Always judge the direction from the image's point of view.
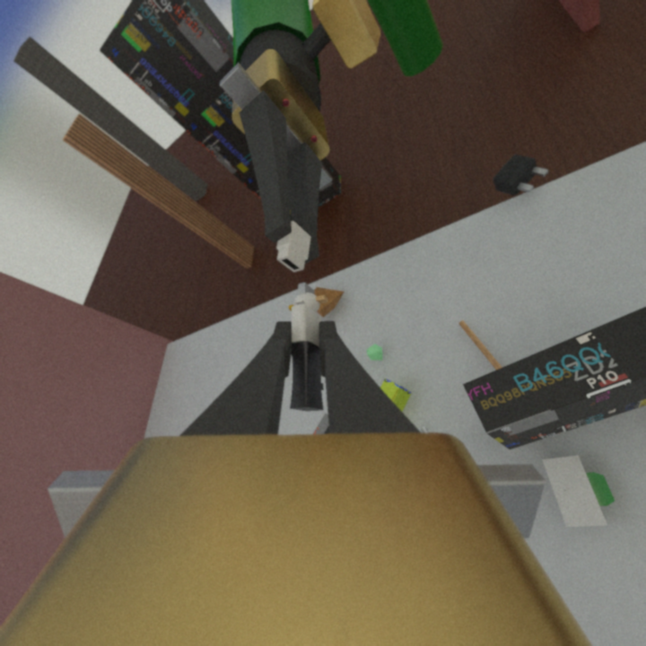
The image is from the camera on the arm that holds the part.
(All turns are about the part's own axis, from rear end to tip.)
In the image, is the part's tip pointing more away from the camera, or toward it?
Away
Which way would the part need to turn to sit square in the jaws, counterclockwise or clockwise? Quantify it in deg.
Clockwise, 27°
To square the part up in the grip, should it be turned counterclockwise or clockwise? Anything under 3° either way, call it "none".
Clockwise
